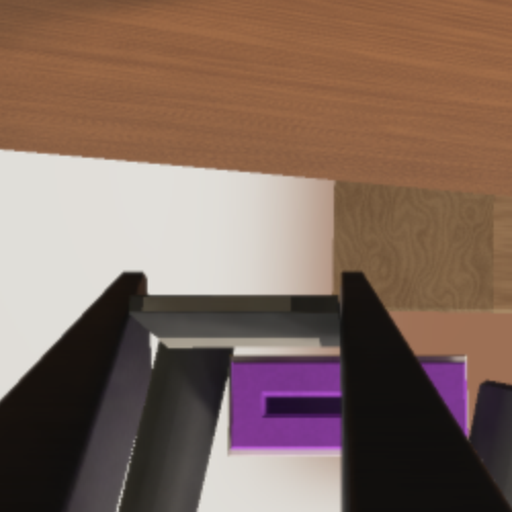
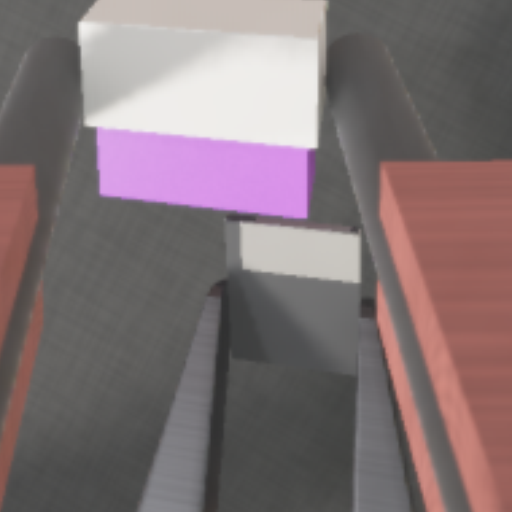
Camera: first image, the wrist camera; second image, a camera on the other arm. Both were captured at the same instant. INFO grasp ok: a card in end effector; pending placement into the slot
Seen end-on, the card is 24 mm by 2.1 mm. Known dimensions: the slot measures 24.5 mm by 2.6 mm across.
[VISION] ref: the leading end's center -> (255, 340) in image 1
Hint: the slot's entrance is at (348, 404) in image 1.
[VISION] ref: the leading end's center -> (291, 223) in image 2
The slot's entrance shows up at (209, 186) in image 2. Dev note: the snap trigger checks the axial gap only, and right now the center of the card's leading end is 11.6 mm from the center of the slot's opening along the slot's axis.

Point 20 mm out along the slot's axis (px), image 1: (350, 403)
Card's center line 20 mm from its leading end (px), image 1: (242, 319)
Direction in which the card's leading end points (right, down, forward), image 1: [0.02, 0.28, 0.96]
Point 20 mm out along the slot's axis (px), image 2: (211, 286)
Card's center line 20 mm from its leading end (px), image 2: (293, 312)
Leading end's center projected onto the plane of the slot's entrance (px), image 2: (292, 165)
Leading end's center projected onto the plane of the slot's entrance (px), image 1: (260, 344)
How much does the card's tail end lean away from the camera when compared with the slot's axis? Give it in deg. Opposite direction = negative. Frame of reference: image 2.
4
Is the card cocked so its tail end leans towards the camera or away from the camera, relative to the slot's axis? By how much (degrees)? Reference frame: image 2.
4° away
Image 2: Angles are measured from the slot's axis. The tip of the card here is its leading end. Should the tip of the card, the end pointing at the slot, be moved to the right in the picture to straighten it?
Yes
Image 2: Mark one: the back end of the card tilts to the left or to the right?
right
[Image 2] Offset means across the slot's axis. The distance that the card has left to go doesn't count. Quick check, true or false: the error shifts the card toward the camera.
False
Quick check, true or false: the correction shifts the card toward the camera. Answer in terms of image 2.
True
